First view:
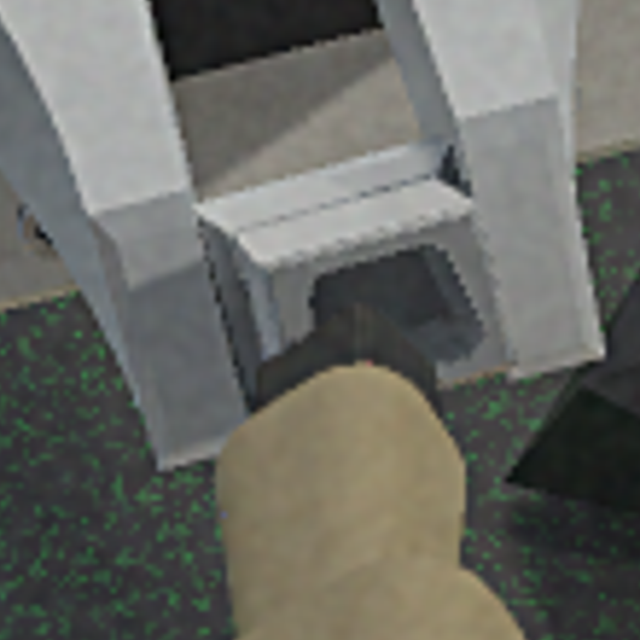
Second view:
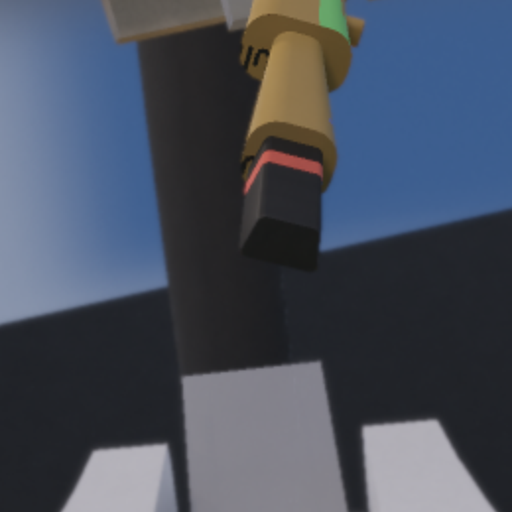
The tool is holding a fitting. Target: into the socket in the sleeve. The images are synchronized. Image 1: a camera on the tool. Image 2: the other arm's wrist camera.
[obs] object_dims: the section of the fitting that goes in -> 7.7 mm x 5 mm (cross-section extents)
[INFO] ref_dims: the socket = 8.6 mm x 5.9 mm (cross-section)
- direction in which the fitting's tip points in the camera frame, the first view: [-0.01, -0.38, 0.92]
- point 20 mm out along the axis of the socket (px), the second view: (235, 248)
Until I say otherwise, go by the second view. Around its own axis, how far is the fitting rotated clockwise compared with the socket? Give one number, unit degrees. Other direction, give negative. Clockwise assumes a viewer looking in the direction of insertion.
-19
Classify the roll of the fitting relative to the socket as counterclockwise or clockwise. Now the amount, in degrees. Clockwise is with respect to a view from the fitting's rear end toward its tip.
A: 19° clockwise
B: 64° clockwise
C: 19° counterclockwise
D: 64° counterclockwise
C
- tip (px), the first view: (338, 377)
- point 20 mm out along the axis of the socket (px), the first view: (441, 366)
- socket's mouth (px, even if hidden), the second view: (254, 401)
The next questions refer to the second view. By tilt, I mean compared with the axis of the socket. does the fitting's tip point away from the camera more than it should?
no
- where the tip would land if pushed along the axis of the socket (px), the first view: (299, 328)
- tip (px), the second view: (283, 243)
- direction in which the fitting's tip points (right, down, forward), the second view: [-0.04, 0.63, -0.78]
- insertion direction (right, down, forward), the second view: [0.10, 0.71, -0.70]
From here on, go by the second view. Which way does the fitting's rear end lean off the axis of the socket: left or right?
right
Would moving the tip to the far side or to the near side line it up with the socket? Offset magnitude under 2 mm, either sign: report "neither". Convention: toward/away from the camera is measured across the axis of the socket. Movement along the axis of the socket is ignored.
neither
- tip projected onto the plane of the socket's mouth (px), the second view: (307, 390)
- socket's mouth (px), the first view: (389, 316)
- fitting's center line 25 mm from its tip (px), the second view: (291, 119)
